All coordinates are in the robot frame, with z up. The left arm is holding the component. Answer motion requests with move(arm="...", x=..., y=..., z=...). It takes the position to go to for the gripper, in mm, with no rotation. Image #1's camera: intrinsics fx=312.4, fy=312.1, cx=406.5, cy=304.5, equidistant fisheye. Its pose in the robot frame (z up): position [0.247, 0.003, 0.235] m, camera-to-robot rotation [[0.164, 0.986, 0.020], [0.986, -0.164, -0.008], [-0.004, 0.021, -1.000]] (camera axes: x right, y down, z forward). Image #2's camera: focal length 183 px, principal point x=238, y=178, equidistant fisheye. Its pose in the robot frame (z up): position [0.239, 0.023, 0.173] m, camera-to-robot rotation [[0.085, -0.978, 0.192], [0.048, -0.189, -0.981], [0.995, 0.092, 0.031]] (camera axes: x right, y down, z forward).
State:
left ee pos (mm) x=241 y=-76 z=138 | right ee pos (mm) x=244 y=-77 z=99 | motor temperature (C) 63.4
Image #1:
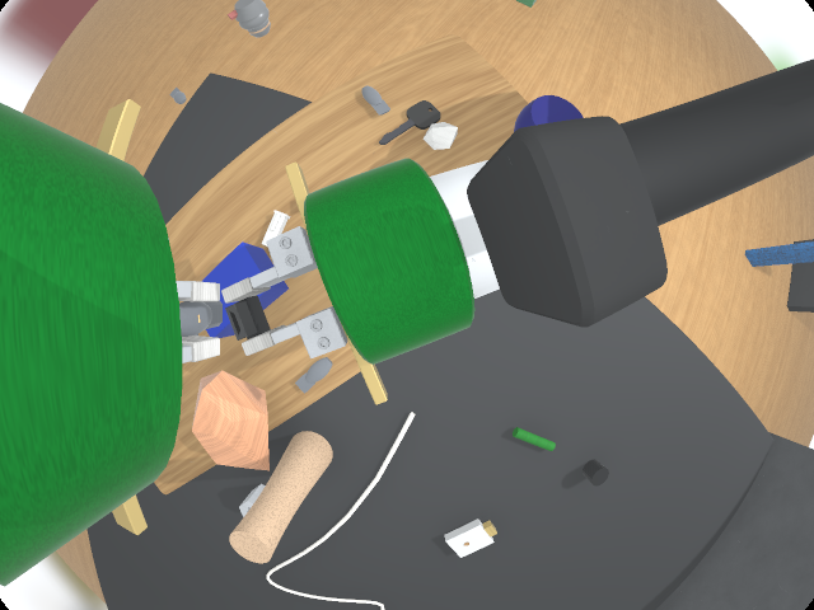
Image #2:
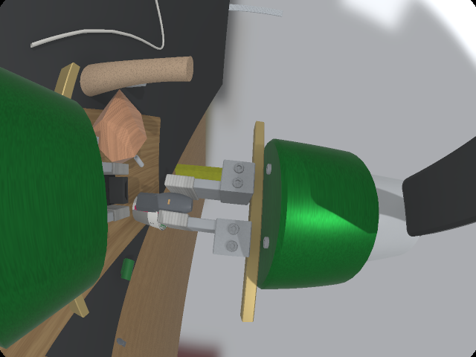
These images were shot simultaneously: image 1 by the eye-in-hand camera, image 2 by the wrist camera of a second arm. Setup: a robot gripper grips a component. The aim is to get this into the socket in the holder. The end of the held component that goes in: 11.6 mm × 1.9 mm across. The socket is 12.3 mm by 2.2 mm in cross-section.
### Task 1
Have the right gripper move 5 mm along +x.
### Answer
move(arm="right", x=249, y=-77, z=99)

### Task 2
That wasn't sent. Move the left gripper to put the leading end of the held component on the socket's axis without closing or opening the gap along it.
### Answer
move(arm="left", x=247, y=-74, z=137)
